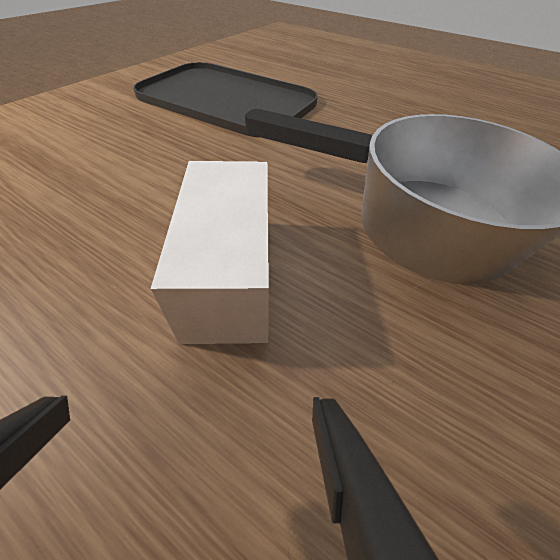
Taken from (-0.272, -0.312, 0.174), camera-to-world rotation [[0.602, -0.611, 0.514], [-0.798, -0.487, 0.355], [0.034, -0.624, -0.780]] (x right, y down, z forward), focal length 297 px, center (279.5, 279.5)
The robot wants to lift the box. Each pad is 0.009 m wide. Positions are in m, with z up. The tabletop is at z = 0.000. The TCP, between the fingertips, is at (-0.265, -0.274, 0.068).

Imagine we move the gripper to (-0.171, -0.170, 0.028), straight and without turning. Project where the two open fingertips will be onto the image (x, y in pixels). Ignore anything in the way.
(145, 224) and (257, 226)

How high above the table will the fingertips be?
0.028 m

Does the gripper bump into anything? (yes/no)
yes
